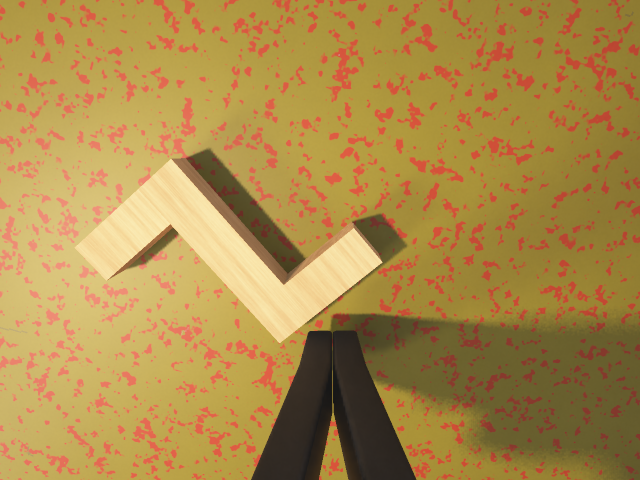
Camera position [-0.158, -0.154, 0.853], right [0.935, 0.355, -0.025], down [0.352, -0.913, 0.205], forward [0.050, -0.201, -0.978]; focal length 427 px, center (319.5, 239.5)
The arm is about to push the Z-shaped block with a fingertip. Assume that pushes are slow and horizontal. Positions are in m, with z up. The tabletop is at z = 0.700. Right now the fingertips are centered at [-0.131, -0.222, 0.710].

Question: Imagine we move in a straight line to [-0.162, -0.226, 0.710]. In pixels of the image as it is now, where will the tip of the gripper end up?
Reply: [247, 336]

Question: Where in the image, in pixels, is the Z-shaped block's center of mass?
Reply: [232, 250]

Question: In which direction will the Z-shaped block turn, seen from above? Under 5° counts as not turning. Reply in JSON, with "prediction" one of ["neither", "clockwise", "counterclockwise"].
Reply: {"prediction": "clockwise"}
